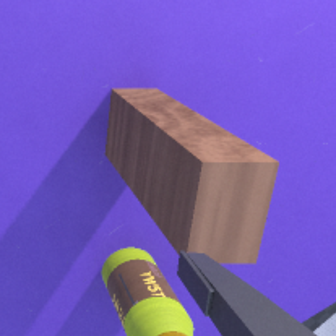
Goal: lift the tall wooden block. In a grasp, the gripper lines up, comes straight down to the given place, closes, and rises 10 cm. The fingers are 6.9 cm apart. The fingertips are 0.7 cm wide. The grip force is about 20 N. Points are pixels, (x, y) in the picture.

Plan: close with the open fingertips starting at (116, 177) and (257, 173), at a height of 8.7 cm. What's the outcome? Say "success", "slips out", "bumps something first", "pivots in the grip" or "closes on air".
success
